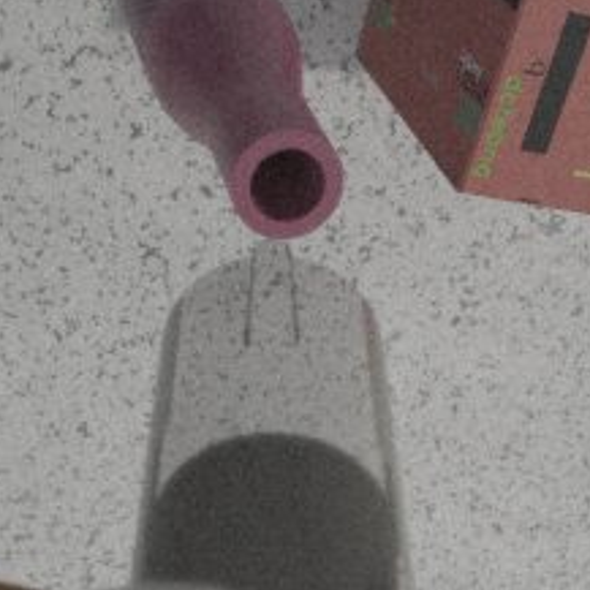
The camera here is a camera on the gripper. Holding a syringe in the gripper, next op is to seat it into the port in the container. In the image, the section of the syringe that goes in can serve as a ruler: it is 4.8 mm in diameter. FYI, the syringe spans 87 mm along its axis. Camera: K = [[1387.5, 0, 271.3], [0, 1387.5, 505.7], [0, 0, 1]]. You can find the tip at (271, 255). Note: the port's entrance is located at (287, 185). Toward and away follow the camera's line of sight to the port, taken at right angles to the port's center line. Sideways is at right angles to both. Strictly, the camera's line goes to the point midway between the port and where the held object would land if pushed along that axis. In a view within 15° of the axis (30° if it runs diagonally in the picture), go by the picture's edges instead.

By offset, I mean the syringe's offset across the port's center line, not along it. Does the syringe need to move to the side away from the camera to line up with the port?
Yes
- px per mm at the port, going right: 8.9
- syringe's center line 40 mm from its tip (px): (271, 499)
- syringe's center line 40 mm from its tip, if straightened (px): (377, 494)
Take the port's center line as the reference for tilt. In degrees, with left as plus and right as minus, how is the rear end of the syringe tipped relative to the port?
+10°
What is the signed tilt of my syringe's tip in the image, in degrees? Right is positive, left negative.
10°
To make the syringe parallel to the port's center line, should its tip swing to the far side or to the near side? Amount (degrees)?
near side, 5°
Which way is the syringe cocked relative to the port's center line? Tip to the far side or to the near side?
far side
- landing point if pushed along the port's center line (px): (227, 155)
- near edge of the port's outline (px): (272, 153)
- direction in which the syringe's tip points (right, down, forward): [0.00, -0.59, 0.81]
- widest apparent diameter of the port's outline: 78 px
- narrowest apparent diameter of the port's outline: 70 px
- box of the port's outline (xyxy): [249, 148, 325, 221]
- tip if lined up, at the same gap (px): (339, 287)
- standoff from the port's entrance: 2.53 cm
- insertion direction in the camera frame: [-0.19, -0.58, 0.79]
